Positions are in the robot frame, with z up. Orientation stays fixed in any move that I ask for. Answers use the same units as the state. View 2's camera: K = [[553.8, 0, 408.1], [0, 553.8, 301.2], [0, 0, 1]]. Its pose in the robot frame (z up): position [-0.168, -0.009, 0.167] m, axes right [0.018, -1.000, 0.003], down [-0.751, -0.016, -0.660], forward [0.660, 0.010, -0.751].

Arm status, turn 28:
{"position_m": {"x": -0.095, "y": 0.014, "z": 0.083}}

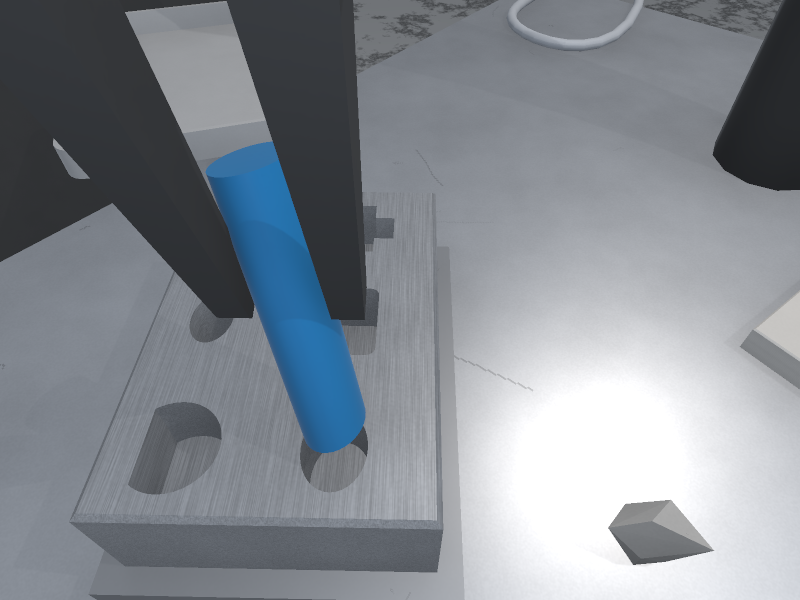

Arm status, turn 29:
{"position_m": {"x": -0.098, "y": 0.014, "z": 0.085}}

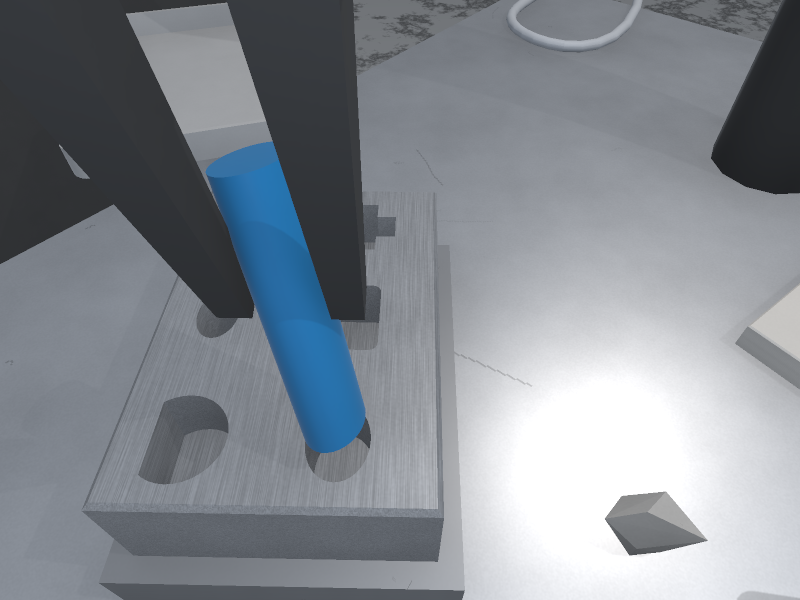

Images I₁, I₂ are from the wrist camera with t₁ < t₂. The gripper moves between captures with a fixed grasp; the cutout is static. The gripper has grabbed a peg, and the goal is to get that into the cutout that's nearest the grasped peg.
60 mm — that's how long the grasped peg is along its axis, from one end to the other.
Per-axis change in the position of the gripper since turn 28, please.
{"x": -0.003, "y": 0.000, "z": 0.002}
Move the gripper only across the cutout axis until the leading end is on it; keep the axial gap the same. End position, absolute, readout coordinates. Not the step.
{"x": -0.099, "y": 0.014, "z": 0.085}
